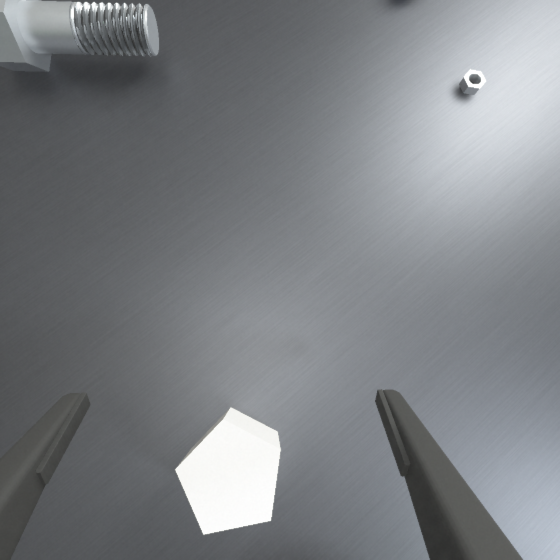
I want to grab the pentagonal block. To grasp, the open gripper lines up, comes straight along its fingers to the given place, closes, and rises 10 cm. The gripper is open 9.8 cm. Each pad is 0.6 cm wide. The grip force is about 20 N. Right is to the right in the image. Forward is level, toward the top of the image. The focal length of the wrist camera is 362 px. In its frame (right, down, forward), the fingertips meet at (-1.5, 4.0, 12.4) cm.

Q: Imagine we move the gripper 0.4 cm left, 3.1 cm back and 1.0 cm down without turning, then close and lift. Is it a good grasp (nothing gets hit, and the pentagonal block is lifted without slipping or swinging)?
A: Yes.
